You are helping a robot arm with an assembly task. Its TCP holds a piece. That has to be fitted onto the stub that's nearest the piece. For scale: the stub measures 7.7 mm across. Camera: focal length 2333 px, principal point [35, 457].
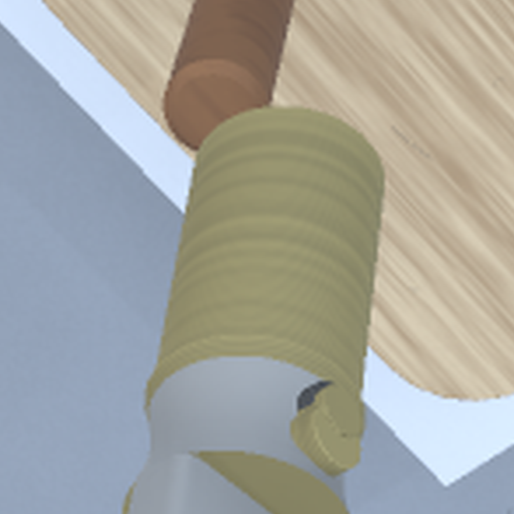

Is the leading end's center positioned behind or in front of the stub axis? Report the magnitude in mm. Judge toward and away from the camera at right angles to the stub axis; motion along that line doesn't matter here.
Behind, 2.3 mm
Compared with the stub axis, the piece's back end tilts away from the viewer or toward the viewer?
Away
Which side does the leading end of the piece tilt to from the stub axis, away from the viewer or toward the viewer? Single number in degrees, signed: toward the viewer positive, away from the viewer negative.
15
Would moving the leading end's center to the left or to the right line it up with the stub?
Left
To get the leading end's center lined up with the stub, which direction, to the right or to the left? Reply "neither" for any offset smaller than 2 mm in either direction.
Left
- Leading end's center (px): [289, 176]
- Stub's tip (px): [214, 113]
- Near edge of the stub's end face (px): [222, 75]
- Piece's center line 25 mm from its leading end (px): [250, 437]
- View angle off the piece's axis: 43°
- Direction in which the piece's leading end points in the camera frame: [0.17, -0.76, 0.63]
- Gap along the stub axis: 2.6 mm
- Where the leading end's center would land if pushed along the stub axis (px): [292, 159]
